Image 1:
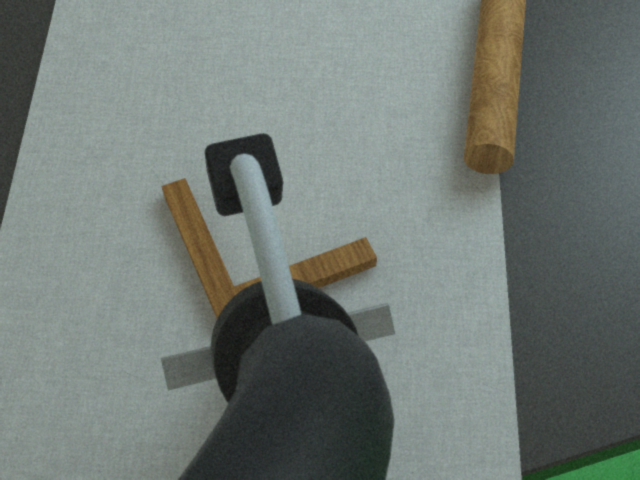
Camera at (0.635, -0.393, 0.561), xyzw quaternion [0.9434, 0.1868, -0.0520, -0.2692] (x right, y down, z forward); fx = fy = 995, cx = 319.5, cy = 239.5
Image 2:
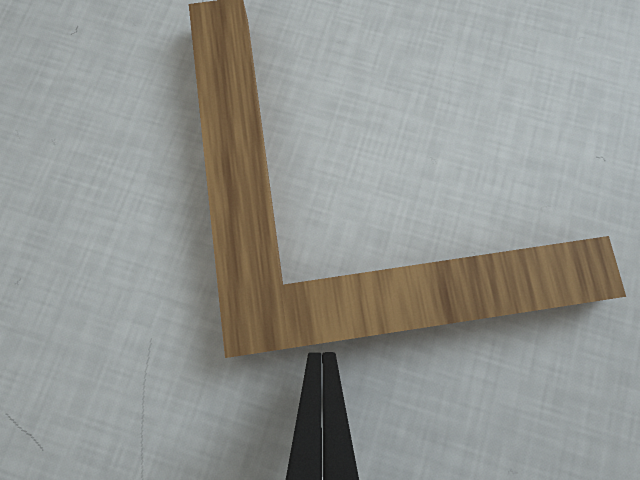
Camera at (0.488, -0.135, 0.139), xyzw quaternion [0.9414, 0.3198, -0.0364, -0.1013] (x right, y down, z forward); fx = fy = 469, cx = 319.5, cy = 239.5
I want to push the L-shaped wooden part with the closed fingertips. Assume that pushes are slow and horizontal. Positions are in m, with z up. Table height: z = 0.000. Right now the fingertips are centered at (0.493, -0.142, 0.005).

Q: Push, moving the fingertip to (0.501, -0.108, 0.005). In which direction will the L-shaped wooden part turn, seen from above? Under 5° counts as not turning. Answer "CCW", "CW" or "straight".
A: CCW
